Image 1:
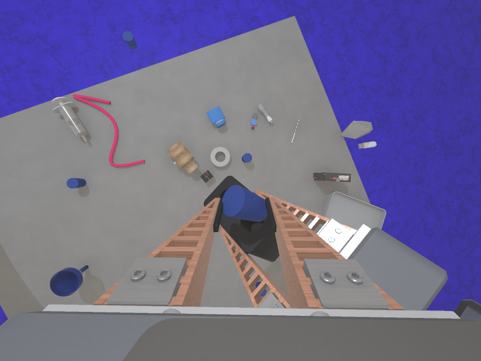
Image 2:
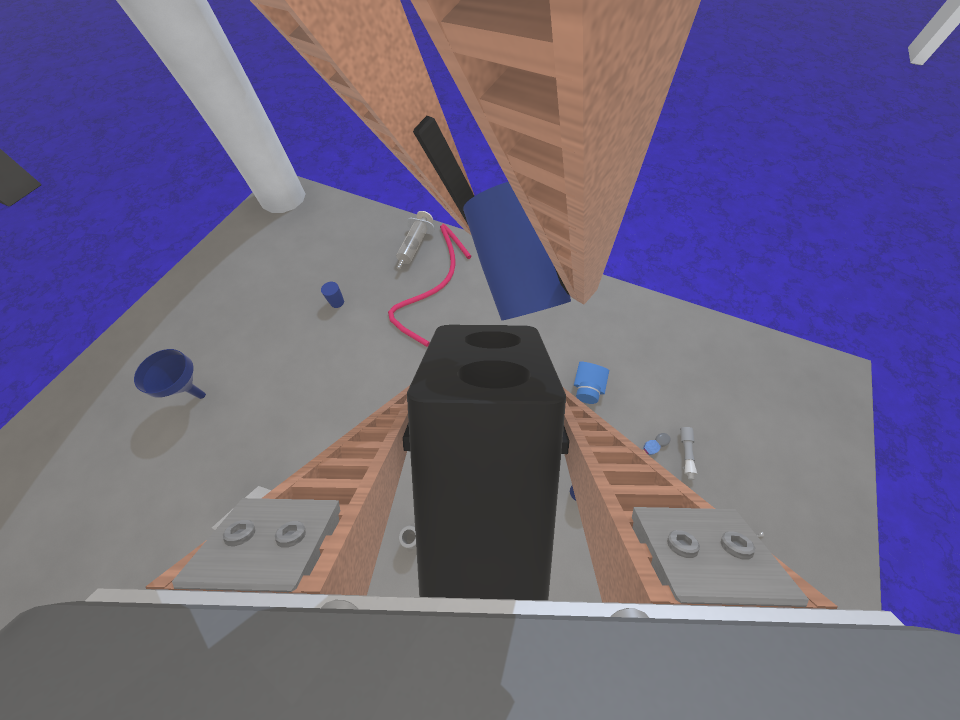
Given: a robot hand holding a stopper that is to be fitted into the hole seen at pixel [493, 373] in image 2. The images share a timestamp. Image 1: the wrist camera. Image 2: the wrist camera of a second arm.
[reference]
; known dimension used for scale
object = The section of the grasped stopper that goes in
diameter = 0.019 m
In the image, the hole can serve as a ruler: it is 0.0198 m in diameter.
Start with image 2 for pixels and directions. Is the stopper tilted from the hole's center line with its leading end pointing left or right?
Right
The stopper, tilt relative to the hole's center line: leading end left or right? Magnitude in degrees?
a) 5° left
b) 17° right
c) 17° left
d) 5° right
b
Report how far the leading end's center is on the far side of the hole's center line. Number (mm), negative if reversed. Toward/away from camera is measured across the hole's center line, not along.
-7.2
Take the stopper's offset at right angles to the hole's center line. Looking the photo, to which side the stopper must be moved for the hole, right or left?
Left
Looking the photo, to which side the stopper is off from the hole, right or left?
Right
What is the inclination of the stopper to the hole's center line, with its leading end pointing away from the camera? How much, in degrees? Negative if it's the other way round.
-13
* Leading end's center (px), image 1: [259, 209]
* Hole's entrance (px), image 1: [251, 219]
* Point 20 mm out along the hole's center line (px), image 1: [243, 212]
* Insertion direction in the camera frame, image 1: [0.38, 0.45, 0.81]
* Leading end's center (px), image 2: [535, 311]
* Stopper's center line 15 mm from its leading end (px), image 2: [519, 248]
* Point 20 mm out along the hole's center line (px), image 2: [495, 300]
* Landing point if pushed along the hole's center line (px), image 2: [531, 385]
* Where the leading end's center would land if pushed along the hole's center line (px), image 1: [266, 217]
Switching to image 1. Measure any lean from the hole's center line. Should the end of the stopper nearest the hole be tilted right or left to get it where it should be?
left
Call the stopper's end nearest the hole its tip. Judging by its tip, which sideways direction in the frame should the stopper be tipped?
Left
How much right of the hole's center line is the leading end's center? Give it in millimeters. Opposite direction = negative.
12.2
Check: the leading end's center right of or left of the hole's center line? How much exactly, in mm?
Right, 12.2 mm
